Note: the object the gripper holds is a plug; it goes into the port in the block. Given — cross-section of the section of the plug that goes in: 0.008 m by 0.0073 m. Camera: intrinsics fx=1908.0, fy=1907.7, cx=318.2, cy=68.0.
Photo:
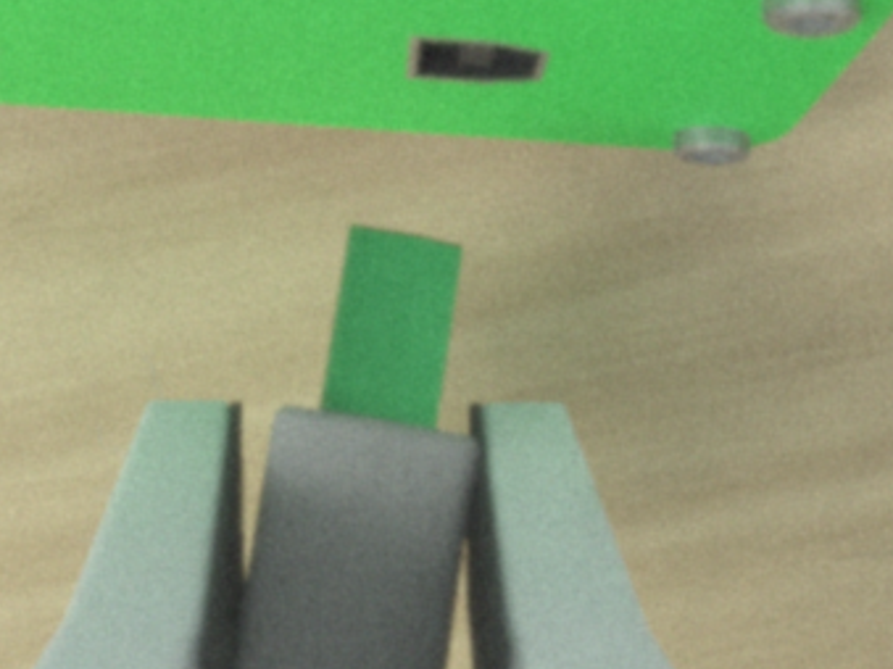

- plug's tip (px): [405, 244]
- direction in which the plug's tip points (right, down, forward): [0.17, -0.95, 0.27]
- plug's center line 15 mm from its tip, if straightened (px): [390, 479]
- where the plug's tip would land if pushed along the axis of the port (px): [417, 60]

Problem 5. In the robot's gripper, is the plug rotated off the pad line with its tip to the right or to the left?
right

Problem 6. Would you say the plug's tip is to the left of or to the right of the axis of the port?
left

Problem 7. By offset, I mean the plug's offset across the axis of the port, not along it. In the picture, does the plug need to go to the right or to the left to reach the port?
It needs to go to the right.

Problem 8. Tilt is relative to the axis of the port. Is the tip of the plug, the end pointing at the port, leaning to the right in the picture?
Yes
